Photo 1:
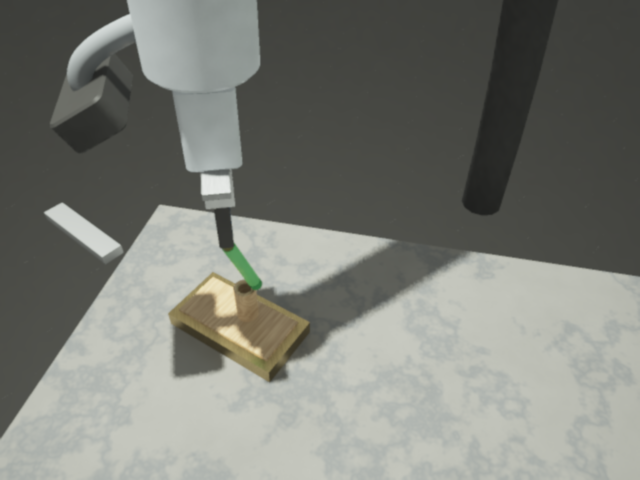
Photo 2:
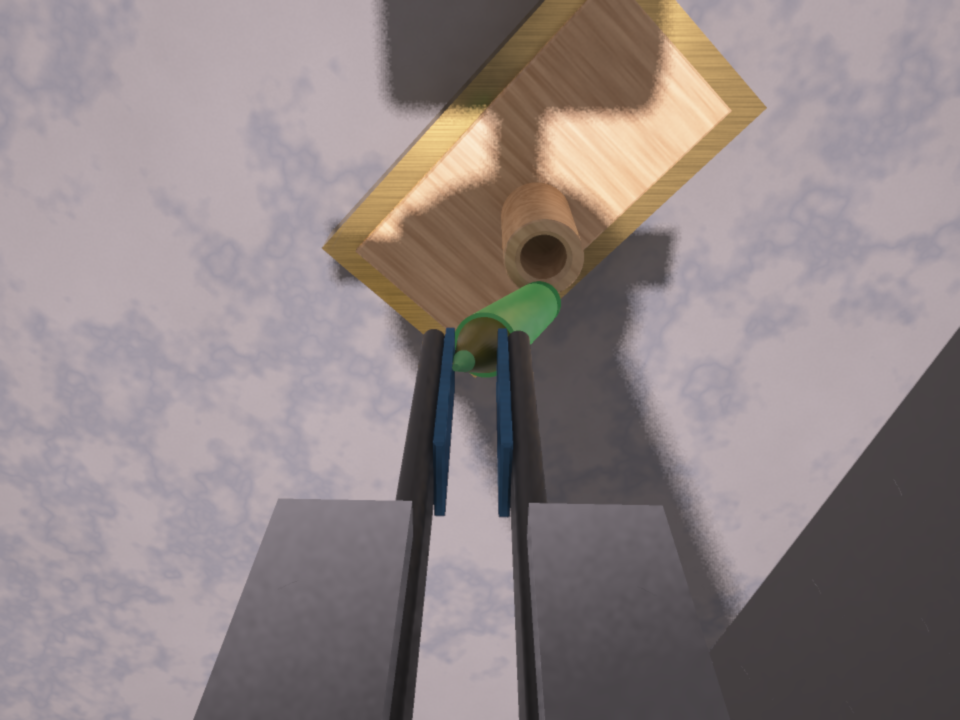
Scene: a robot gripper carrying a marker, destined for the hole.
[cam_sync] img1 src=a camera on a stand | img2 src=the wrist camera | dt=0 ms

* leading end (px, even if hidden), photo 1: (256, 285)
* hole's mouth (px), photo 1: (244, 287)
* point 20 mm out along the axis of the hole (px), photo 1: (242, 272)
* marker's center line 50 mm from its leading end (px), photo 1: (237, 259)
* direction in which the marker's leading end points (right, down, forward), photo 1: [0.22, 0.51, 0.83]
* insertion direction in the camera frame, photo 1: [-0.01, 0.72, 0.69]
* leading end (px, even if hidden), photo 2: (539, 302)
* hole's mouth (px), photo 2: (543, 258)
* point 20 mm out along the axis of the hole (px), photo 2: (549, 287)
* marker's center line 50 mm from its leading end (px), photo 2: (506, 328)
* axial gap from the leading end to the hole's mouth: 1.8 mm
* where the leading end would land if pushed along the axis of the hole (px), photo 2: (539, 300)
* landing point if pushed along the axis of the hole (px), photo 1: (257, 286)

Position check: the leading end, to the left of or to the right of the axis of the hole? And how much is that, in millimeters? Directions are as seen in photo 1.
right, 11.6 mm

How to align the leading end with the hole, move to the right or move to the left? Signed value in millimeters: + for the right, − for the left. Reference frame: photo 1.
-11.6

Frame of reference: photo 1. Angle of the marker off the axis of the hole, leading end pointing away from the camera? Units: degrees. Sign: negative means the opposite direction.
+12.1
